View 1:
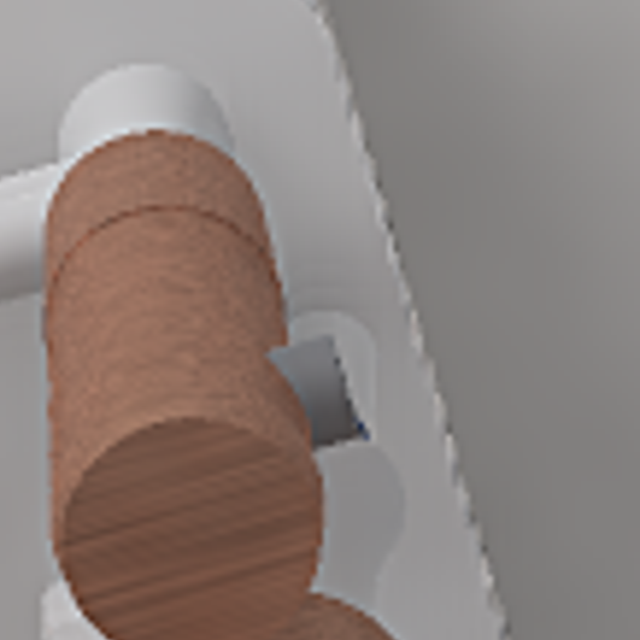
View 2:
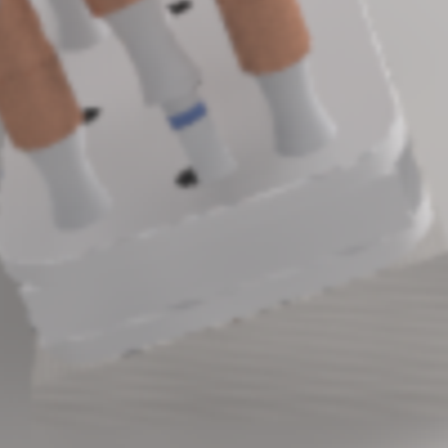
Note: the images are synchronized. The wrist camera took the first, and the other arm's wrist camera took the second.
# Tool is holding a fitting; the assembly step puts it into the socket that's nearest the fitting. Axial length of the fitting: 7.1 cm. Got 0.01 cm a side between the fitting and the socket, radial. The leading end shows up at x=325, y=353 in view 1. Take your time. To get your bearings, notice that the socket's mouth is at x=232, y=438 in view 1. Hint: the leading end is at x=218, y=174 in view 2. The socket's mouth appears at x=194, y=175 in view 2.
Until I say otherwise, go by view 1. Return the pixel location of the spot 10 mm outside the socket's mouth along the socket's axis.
x=243, y=507

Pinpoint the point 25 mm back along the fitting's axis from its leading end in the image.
x=301, y=606

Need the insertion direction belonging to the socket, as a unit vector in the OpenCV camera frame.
[-0.06, -0.13, 0.99]

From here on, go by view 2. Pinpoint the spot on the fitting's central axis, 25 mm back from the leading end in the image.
x=148, y=39

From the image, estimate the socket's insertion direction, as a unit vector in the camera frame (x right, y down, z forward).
[0.29, 0.85, 0.44]

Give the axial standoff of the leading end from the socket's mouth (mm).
2.7 mm

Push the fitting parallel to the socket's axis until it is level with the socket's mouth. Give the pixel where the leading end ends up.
x=223, y=188

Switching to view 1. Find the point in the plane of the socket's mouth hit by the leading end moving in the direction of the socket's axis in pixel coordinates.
x=321, y=337

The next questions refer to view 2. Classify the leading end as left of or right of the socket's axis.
right

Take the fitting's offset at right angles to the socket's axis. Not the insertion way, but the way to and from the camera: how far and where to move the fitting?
7.6 mm farther from the camera

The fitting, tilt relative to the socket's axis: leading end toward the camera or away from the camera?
toward

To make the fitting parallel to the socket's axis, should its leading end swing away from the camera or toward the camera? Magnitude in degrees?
away, 12°

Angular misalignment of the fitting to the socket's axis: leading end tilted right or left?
right

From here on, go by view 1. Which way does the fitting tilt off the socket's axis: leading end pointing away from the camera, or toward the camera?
toward

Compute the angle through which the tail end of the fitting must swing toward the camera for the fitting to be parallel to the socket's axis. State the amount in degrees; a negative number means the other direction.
8
